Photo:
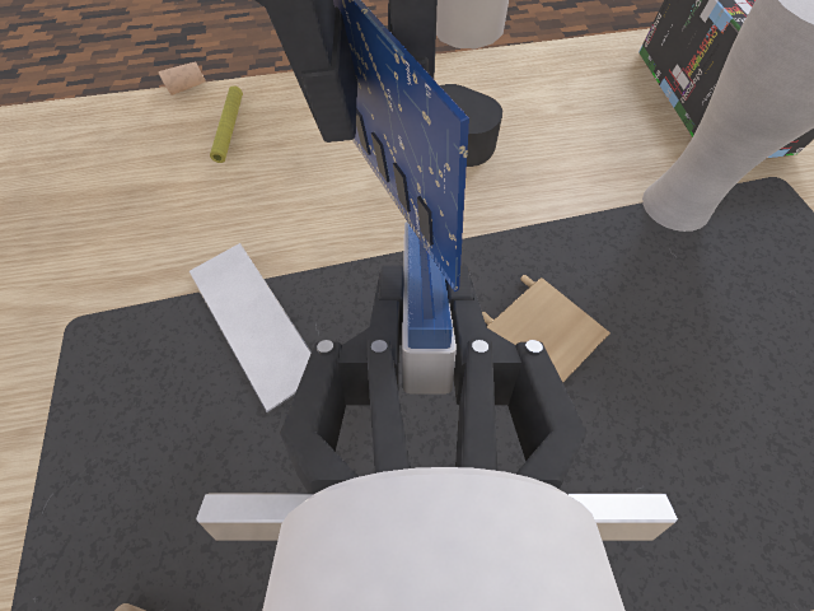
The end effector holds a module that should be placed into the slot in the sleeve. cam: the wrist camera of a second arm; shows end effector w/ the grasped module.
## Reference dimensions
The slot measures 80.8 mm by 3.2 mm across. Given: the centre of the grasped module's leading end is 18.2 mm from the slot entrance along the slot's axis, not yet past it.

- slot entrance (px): [424, 252]
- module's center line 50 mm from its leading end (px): [370, 55]
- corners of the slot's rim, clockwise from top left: [417, 211], [424, 211], [435, 318], [423, 318]
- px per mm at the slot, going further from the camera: 1.3
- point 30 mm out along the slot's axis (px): [426, 168]
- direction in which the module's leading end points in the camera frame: [0.09, 0.42, 0.90]
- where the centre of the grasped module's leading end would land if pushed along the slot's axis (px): [397, 250]
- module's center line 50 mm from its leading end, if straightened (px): [393, 21]

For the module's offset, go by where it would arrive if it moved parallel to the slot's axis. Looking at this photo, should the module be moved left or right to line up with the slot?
It should be moved right.

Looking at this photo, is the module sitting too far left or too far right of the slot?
It's sitting too far left.

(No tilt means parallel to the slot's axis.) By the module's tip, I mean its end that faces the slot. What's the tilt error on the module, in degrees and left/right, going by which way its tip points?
5° right

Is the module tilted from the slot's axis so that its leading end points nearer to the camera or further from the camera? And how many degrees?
further, 30°

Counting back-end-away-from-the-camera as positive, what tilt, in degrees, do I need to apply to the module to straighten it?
30 degrees

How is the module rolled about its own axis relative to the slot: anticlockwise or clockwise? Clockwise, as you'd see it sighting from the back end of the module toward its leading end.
anticlockwise

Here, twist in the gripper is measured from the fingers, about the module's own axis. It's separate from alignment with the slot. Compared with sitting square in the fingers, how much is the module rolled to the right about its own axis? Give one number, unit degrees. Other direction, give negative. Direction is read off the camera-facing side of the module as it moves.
26
